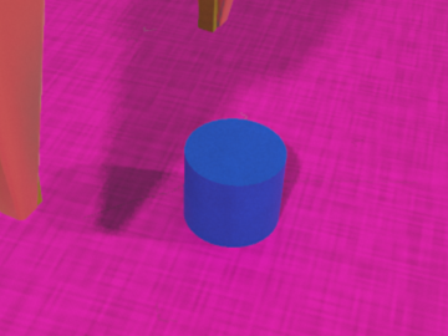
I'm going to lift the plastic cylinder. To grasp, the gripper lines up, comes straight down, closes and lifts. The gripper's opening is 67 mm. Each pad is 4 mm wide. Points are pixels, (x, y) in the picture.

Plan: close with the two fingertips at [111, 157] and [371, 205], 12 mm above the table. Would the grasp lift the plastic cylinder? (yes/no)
yes
